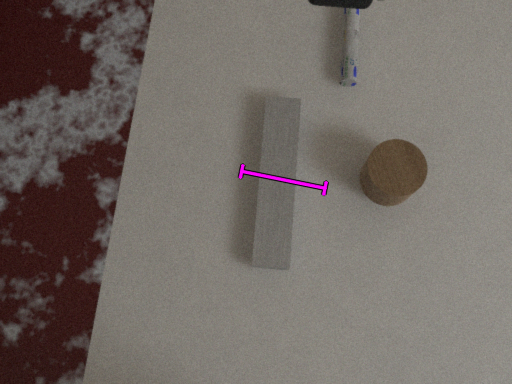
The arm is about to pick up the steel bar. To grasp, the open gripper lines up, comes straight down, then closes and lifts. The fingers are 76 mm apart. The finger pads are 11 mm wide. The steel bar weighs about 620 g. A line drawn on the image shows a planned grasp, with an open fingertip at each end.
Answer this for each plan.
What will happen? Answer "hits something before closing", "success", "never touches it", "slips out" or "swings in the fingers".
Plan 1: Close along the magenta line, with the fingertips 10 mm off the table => success
